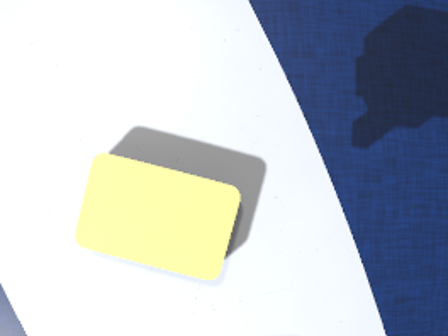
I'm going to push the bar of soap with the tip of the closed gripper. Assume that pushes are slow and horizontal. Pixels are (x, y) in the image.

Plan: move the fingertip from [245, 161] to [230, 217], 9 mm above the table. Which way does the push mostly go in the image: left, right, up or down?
down

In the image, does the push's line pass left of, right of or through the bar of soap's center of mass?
Right of it

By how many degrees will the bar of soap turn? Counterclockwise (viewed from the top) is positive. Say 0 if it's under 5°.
-21
